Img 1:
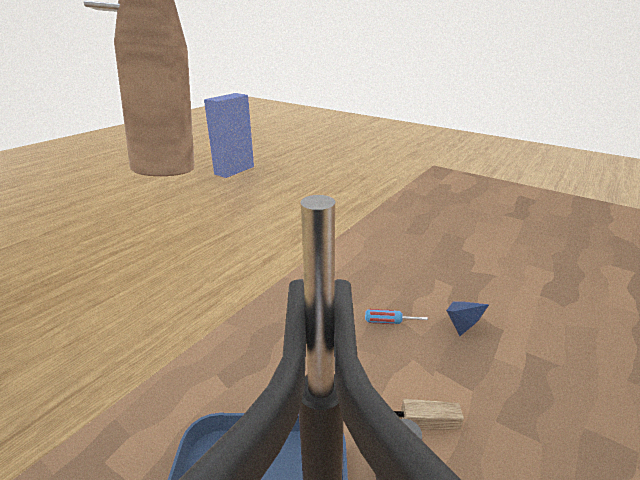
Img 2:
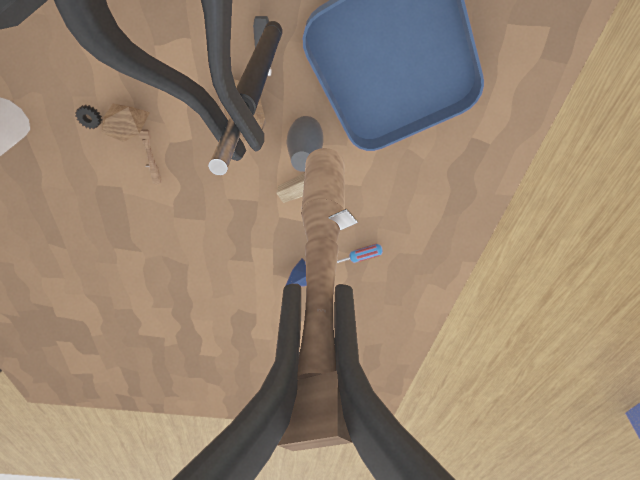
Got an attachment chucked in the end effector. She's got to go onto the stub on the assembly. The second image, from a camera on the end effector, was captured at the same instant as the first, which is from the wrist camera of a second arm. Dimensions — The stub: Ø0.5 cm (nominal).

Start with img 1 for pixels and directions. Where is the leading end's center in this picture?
(163, 168)
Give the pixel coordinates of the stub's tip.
(317, 201)
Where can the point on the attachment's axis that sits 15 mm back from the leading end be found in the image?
(154, 73)
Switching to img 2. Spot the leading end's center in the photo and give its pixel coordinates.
(325, 163)
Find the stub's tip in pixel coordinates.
(218, 167)
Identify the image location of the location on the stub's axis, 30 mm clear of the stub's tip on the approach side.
(188, 240)
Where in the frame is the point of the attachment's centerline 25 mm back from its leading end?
(322, 234)
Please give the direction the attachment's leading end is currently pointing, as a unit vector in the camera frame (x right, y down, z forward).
[0.03, -0.76, 0.65]
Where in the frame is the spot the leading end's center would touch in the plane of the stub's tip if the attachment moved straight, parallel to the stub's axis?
(325, 161)
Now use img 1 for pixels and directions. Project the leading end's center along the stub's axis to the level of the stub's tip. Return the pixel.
(164, 173)
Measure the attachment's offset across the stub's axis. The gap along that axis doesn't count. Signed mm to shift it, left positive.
-22.8 mm
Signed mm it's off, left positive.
22.8 mm
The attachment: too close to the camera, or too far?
Too far
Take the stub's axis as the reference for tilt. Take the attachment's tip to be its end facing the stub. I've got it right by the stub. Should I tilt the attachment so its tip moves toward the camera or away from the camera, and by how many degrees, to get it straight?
Tip away from the camera, 5°
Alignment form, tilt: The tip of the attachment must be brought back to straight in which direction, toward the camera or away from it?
The tip must be brought back 5° away from the camera.
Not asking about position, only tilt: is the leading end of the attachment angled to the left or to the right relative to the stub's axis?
Left
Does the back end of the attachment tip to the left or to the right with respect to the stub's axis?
Right
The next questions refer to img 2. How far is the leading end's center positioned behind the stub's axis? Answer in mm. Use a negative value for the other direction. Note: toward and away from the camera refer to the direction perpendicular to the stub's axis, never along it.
-9.4
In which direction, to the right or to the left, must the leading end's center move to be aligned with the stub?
Left
